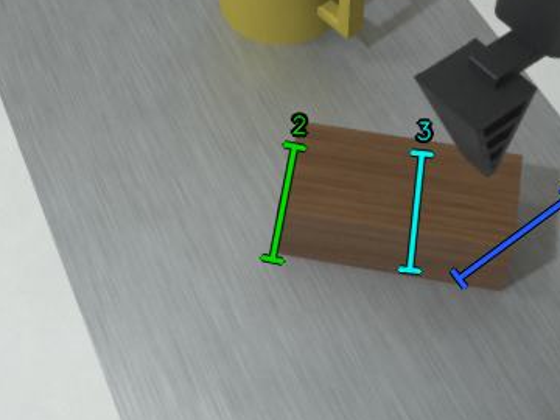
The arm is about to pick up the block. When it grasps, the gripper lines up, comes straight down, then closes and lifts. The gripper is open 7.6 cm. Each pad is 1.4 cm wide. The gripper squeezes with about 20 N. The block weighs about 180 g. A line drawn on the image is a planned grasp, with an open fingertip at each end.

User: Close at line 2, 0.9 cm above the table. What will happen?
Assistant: It's held firmly, and lifts cleanly.
